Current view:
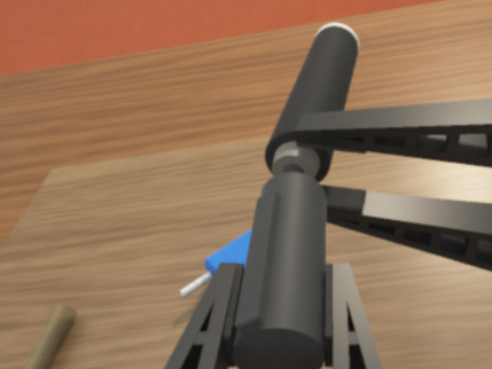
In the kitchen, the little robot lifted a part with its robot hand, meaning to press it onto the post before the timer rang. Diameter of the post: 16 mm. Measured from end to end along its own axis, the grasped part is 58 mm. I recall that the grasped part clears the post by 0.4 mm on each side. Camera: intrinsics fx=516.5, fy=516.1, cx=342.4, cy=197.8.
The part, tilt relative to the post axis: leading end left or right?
left

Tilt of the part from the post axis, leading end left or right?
left

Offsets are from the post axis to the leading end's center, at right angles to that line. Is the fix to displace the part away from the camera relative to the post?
Yes

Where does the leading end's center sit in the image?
(293, 198)

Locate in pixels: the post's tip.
(290, 181)

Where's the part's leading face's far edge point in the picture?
(285, 222)

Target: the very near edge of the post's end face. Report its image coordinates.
(291, 176)

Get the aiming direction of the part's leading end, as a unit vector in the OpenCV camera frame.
[-0.02, -0.61, 0.79]

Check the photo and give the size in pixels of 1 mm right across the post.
3.1

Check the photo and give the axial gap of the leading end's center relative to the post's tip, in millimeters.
10.8 mm

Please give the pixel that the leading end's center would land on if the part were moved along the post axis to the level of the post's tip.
(299, 178)
